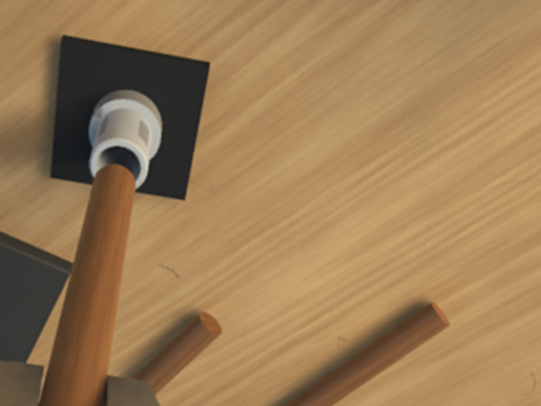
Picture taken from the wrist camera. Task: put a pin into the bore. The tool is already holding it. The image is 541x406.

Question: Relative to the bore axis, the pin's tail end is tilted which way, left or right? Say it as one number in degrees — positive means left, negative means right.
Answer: 0
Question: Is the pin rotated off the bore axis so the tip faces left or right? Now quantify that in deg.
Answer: 0°
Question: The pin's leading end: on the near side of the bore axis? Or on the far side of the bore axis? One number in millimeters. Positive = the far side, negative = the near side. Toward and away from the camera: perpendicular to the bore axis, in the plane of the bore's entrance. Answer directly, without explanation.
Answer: -3.8
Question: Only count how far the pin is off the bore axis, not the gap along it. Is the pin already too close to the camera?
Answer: Yes
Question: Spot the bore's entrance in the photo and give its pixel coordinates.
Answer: (118, 167)
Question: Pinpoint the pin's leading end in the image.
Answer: (114, 184)
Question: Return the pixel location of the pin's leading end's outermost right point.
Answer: (135, 188)
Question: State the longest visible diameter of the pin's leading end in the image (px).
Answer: 43
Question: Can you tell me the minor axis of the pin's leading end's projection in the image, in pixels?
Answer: 38
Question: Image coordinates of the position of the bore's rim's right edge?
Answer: (140, 172)
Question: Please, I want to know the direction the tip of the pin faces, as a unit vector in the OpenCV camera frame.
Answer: [0.00, -0.60, 0.80]
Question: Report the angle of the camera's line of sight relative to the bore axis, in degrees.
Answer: 24
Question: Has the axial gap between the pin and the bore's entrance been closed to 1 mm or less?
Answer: No
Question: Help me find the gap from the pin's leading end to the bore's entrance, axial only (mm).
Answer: 16.4
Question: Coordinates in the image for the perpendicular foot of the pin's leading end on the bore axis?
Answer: (111, 201)
